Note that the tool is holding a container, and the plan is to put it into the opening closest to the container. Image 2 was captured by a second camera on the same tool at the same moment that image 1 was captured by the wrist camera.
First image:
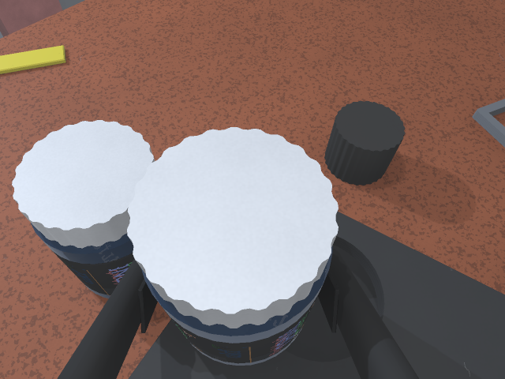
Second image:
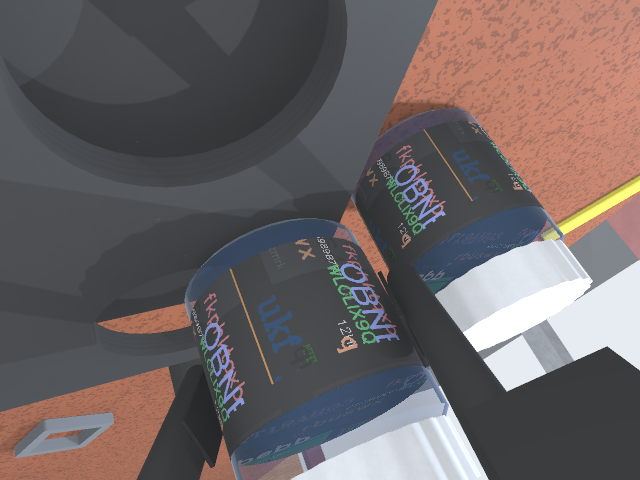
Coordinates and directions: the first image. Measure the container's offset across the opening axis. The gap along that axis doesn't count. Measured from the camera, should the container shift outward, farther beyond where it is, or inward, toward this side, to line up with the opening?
Outward
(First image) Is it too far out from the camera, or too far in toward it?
Too far in toward the camera, 10 mm.
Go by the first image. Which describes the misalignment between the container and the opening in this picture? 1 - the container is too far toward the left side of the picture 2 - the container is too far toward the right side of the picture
1
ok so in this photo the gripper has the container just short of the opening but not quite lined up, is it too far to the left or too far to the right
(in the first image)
too far to the left
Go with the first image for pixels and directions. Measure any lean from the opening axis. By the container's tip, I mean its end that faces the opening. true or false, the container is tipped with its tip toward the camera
false
